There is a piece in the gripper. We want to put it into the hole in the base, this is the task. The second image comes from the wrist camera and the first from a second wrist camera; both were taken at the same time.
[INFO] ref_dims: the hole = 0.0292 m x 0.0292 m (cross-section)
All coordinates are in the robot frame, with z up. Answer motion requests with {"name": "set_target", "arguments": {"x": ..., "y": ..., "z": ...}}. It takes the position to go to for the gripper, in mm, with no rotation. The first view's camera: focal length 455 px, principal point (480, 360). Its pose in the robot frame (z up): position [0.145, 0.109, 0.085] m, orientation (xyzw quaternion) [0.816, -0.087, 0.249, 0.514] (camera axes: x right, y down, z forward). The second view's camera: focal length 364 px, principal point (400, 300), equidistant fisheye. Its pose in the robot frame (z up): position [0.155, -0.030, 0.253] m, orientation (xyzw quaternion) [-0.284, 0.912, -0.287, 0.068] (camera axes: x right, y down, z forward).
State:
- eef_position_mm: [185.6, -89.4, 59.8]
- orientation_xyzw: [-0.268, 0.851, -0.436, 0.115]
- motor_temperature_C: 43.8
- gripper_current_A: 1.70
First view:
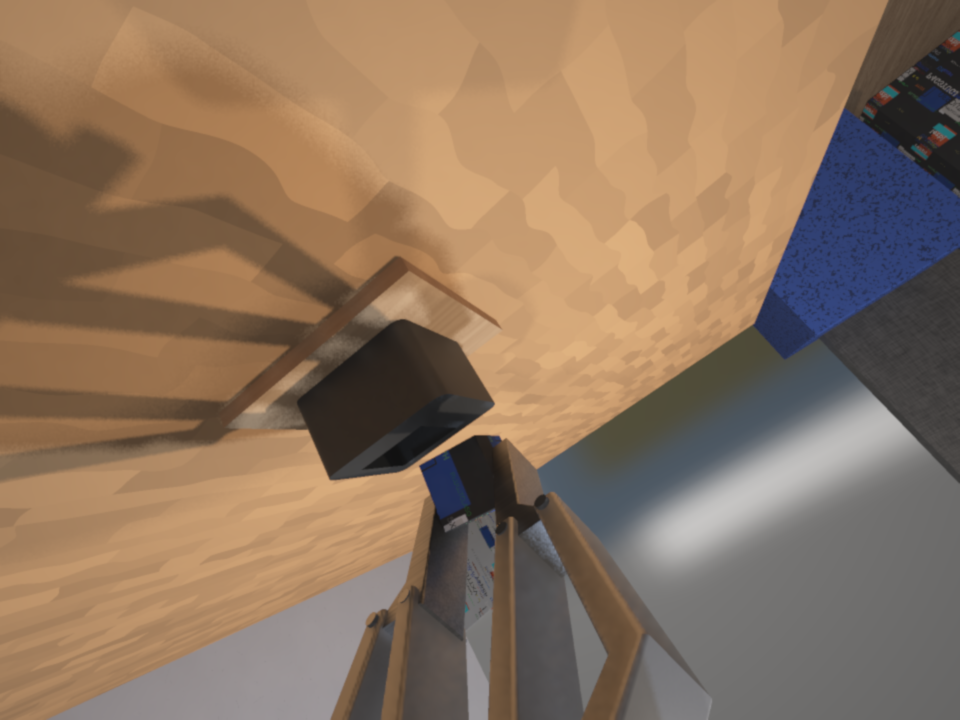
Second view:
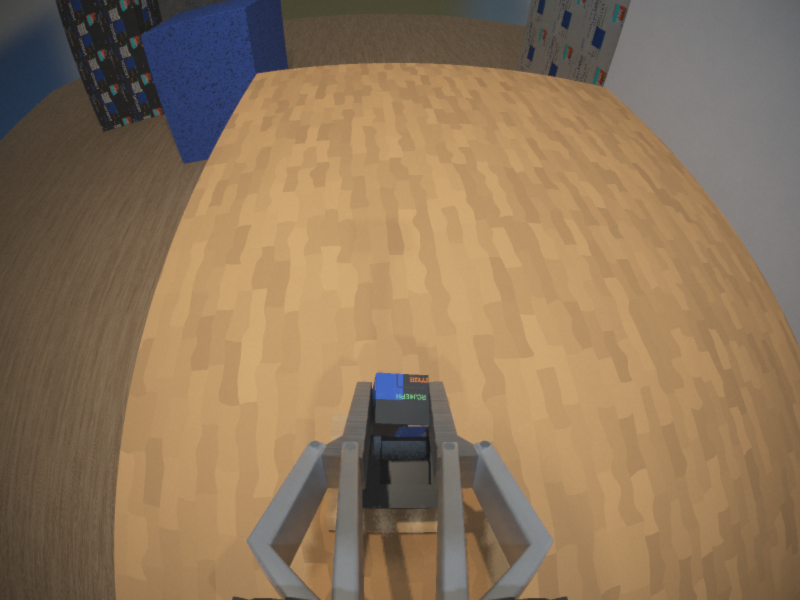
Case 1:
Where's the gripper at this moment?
[185.6, -89.4, 59.8]
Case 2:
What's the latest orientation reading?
[-0.268, 0.851, -0.436, 0.115]
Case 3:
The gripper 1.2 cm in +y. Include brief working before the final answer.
Now at [185.6, -89.4, 59.8]
Move by [0.0, 12.0, 0.0]
x: 185.6 + 0.0 = 185.6
y: -89.4 + 12.0 = -77.4
z: 59.8 + 0.0 = 59.8
=> {"name": "set_target", "arguments": {"x": 185.6, "y": -77.4, "z": 59.8}}
